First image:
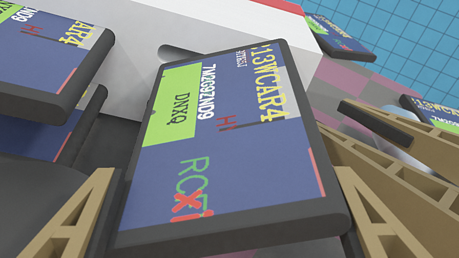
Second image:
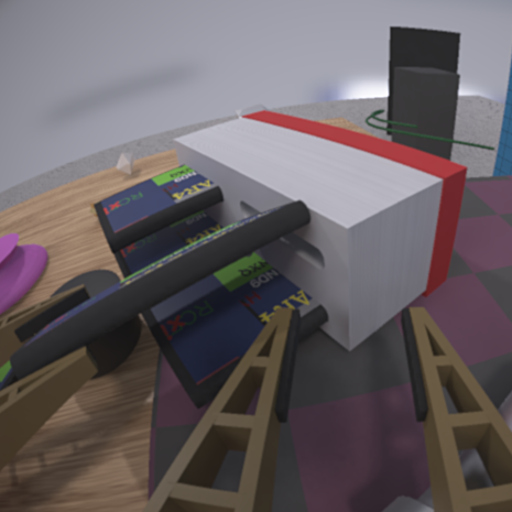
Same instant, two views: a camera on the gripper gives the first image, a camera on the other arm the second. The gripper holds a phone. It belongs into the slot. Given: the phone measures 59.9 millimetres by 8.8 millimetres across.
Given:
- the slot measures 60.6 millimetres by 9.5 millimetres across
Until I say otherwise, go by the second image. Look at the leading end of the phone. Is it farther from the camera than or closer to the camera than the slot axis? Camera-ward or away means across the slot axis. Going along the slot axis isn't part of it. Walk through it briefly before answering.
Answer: The second image: tip at [271, 220], slot at [276, 230]
The first image: tip at [222, 59], slot at [222, 68]
Let g be the gap along the axis, d the offset away from the second image's camera, and s the offset downward in the second image
s ≈ -4.6 mm
In the second image it looks -0.2 mm out along the axis: 0.91 g + 0.42 d + 0.01 s = -0.2
In the first image it looks 0.3 mm across the axis (right is positive): -0.95 d + 0.32 s = 0.3
Solving: g = 0.7 mm, d = -1.9 mm
So: closer
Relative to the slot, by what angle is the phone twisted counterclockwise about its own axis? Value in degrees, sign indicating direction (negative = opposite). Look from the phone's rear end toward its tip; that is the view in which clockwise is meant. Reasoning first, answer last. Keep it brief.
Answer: Across its tip, its midline runs from [267, 211] to [275, 229]
Matched to the slot, that would run from [270, 211] to [273, 228]
So it's rolled about 29° counterclockwise
So: 29
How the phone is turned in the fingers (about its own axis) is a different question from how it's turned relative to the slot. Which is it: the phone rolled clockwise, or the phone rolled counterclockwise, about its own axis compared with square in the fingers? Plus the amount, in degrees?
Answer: 13 degrees counterclockwise
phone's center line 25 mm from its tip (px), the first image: [222, 85]
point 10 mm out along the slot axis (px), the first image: [222, 78]
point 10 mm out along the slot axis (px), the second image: [255, 240]
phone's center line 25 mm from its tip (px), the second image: [217, 246]
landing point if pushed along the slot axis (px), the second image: [273, 219]
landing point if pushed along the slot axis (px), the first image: [222, 58]
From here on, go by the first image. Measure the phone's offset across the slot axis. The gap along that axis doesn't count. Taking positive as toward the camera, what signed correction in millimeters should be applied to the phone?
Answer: -5.0 mm
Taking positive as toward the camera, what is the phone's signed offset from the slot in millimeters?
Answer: +5.0 mm
